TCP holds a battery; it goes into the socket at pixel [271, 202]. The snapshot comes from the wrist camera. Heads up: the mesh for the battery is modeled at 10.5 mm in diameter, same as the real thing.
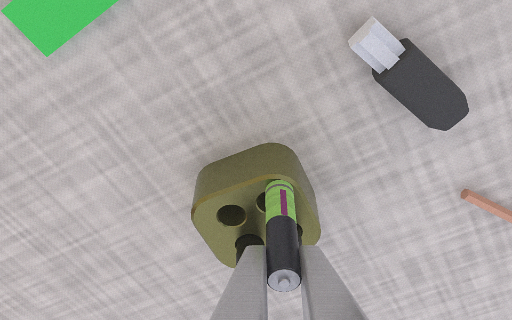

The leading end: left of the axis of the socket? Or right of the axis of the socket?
Right
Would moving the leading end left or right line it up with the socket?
Left
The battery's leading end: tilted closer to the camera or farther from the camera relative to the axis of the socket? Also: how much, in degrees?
Farther, 1°
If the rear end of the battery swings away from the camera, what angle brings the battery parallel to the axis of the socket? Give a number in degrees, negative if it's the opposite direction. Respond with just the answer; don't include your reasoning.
1
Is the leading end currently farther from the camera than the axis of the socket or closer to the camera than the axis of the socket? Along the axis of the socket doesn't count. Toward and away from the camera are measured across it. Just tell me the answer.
Closer
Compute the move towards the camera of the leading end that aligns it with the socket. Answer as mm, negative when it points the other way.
-5.9
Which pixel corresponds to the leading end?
(279, 190)
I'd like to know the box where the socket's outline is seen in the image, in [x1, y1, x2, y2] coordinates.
[256, 191, 285, 213]
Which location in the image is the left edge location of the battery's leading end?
(265, 191)
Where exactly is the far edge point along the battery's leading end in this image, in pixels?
(279, 201)
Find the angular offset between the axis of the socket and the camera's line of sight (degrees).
39°
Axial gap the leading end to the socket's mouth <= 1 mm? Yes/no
Yes
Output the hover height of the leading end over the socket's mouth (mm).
0.2 mm
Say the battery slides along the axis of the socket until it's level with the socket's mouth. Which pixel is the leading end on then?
(279, 190)
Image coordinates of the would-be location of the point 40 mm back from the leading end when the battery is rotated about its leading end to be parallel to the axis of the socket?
(284, 271)
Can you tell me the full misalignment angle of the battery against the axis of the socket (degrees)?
1°
